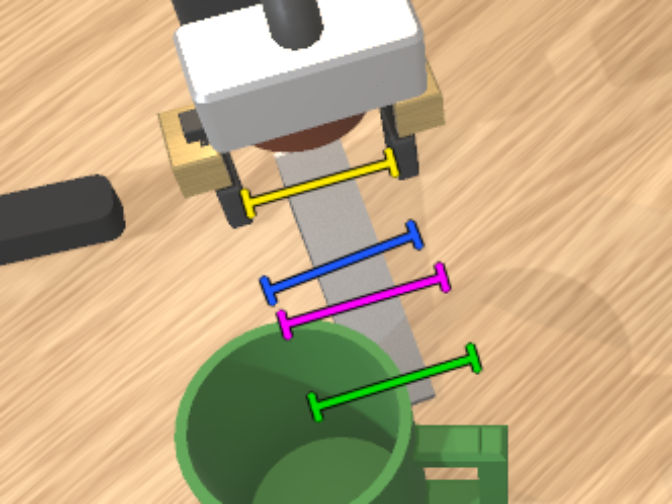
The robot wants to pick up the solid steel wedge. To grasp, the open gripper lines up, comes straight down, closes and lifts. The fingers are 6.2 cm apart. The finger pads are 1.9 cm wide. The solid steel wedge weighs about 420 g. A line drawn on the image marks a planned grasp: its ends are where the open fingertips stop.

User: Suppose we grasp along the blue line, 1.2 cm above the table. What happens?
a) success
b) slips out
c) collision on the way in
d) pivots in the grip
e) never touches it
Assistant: a
